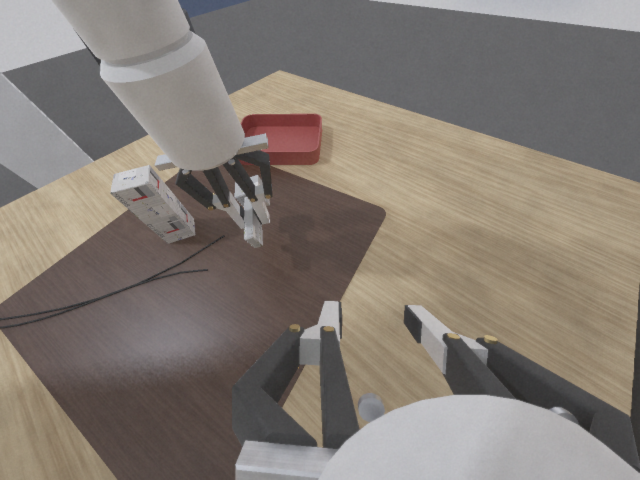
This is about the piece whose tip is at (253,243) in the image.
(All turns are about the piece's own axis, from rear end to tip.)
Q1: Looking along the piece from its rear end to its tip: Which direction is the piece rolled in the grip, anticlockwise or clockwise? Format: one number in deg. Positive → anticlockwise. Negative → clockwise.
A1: -9
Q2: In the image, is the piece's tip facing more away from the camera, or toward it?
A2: Toward
